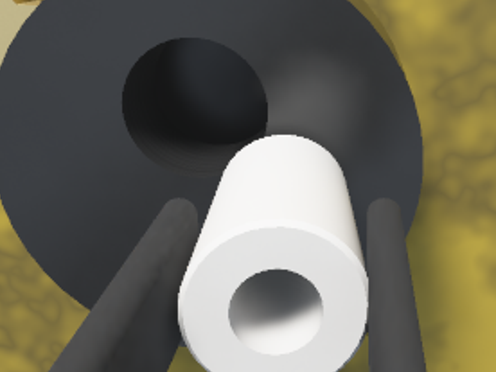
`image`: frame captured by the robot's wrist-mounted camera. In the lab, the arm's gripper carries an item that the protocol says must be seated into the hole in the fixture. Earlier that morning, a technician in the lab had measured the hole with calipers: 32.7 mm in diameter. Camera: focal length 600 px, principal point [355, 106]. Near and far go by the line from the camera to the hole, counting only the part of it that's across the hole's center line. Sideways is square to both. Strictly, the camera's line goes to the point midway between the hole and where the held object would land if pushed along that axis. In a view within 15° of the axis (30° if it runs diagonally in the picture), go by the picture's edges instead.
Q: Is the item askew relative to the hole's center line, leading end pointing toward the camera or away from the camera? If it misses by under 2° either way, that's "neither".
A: Away
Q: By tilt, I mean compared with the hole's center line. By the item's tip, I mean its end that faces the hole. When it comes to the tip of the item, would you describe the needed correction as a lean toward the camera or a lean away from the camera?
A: Toward
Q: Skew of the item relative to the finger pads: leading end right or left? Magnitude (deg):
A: 5° left
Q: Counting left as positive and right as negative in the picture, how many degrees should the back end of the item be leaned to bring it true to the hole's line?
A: 3°
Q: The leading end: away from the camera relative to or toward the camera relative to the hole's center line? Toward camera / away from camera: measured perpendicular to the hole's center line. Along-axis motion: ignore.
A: Away
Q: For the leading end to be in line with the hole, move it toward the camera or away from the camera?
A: Toward
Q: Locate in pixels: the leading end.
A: [283, 196]
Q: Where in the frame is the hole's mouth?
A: [195, 109]
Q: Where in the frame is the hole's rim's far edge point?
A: [165, 169]
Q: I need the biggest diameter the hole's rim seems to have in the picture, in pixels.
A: 149
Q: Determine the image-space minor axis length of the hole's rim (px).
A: 136
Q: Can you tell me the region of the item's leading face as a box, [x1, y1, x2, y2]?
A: [219, 134, 346, 255]
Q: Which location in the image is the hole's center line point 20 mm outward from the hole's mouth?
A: [168, 138]
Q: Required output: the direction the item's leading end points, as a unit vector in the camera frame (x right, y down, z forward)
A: [-0.09, -0.21, 0.97]
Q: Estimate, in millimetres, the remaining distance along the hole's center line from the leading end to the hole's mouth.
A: 3.1 mm
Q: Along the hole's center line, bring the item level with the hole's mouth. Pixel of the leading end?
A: [285, 190]
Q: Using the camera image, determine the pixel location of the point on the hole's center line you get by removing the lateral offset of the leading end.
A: [191, 113]
